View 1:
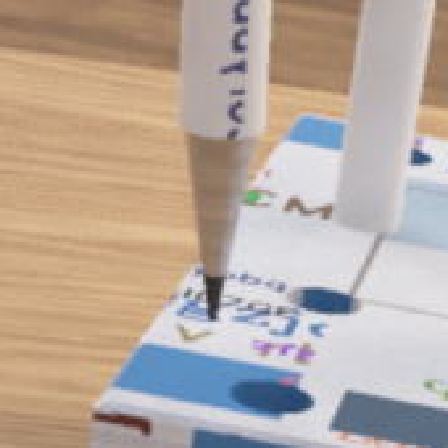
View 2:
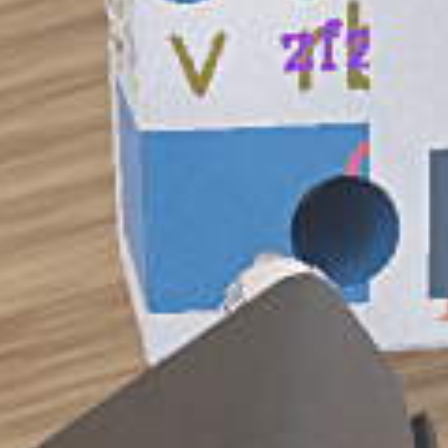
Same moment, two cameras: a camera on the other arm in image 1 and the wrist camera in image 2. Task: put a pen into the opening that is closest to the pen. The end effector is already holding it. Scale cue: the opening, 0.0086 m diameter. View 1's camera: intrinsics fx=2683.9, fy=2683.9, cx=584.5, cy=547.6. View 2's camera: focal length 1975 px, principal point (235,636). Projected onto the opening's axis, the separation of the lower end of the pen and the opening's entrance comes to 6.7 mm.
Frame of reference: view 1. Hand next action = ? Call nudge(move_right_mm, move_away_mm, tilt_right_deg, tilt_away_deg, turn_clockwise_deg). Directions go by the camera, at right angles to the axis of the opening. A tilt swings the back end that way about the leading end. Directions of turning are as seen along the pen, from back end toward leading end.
nudge(6.8, -1.2, 4, 0, 0)
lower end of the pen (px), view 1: (212,319)
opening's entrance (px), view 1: (272,397)
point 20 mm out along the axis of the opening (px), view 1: (299,203)
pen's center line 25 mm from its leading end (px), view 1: (224,68)
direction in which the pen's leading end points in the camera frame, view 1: [-0.10, 0.91, 0.41]
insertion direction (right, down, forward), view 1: [-0.18, 0.90, 0.40]
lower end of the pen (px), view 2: (267,252)
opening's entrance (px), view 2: (345,231)
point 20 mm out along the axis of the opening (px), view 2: (393,292)
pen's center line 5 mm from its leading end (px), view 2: (270,268)
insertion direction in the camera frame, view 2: [-0.11, -0.39, 0.91]
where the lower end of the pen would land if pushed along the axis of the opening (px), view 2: (256,233)
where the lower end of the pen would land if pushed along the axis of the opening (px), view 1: (204,382)
